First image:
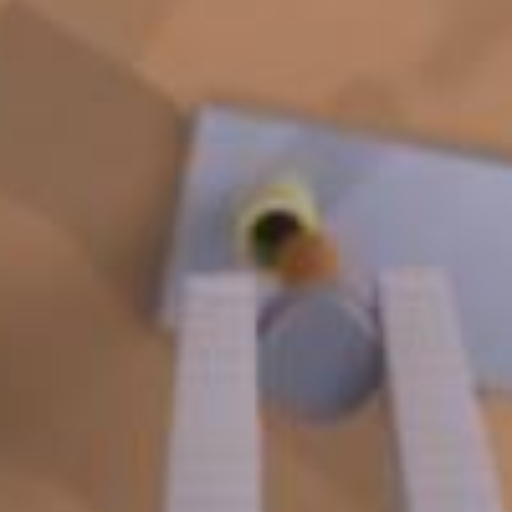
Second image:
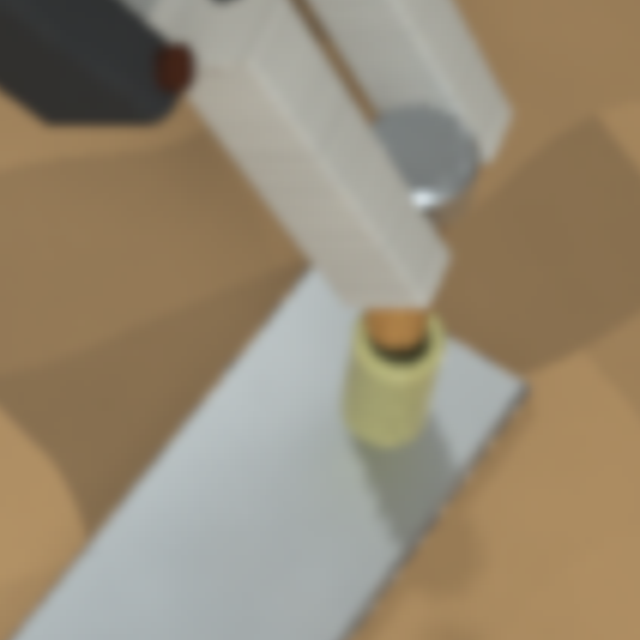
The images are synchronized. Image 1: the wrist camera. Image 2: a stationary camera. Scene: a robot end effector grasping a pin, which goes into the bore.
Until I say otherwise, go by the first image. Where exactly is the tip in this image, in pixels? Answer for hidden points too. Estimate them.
[308, 258]
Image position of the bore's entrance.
[277, 240]
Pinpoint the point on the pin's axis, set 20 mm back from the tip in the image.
[314, 317]
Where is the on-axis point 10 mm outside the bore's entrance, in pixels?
[279, 261]
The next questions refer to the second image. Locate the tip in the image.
[395, 322]
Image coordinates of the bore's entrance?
[399, 336]
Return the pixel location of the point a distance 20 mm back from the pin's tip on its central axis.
[410, 217]
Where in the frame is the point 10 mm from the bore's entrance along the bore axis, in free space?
[409, 290]
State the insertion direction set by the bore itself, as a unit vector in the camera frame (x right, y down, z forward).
[-0.03, 0.61, 0.79]
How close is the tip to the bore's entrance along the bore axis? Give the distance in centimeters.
0.83 cm
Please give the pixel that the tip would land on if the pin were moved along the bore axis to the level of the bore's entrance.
[387, 360]
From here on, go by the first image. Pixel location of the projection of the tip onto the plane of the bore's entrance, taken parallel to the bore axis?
[305, 241]
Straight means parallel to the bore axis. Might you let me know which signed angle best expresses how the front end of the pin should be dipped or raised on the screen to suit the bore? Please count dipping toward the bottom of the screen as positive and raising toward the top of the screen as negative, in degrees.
+3°
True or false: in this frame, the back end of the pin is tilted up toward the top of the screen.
False
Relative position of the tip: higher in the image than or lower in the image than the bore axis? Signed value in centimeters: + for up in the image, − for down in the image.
-0.01
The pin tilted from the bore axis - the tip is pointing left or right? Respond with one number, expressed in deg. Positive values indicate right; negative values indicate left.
1
